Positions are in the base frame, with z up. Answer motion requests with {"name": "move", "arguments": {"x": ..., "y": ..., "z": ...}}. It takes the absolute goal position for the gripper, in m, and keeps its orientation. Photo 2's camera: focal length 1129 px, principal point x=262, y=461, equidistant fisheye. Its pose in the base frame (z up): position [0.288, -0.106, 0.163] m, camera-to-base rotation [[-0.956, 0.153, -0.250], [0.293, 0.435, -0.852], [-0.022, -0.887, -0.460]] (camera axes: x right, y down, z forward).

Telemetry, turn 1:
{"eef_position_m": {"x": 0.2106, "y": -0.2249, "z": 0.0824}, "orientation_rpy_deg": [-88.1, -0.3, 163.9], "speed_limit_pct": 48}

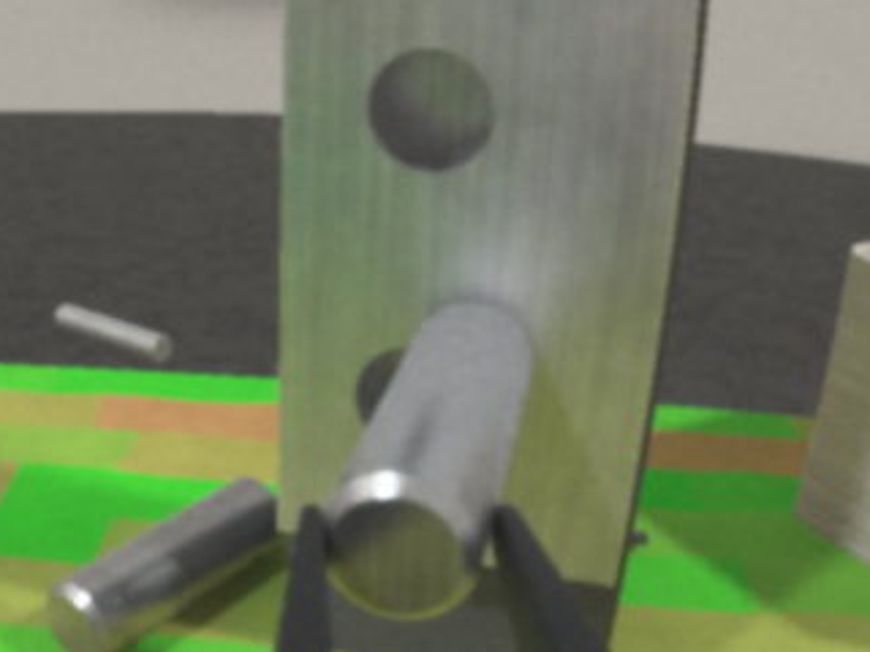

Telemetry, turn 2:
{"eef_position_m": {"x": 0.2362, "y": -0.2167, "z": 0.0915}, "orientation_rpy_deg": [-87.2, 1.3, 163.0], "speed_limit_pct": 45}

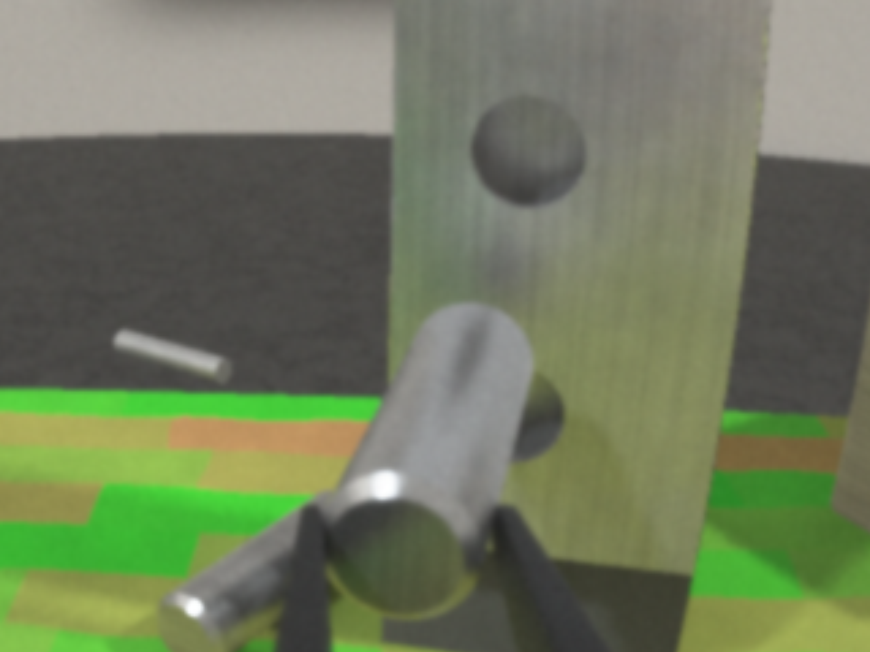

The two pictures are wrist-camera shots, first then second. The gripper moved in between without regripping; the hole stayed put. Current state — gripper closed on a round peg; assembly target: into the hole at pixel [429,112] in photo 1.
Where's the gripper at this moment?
{"x": 0.2362, "y": -0.2167, "z": 0.0915}
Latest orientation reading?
[-87.2, 1.3, 163.0]
